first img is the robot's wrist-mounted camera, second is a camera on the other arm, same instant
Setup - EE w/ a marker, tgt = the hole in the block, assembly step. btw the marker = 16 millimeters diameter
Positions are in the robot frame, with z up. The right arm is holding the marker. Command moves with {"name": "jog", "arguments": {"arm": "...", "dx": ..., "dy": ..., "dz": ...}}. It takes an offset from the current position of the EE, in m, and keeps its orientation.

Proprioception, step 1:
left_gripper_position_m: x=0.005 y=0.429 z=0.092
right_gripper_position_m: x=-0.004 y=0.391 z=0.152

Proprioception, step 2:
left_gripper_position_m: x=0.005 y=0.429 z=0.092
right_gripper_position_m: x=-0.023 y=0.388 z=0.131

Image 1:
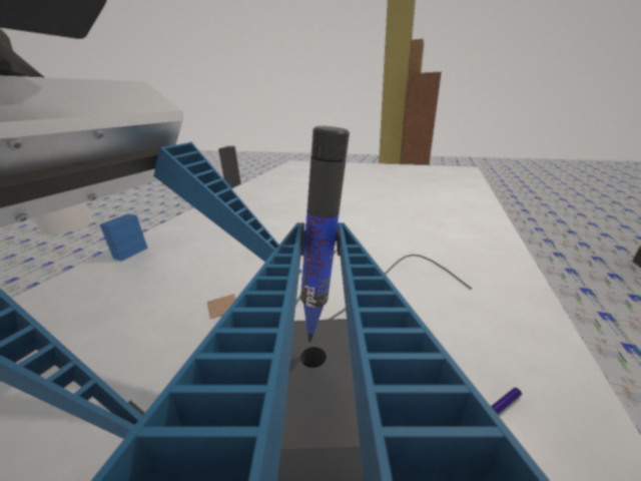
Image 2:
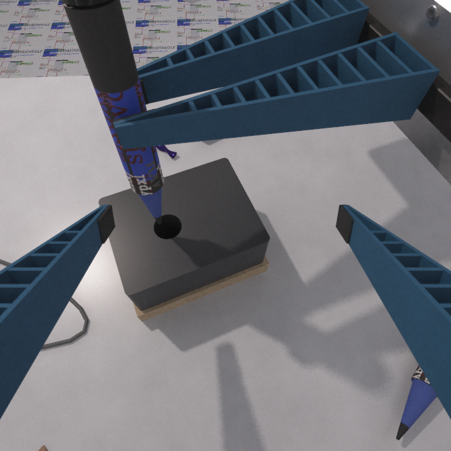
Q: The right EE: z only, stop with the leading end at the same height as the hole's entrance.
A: {"name": "jog", "arguments": {"arm": "right", "dx": 0.000, "dy": 0.000, "dz": -0.010}}
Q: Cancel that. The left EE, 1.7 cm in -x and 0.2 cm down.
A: {"name": "jog", "arguments": {"arm": "left", "dx": -0.017, "dy": 0.000, "dz": -0.002}}
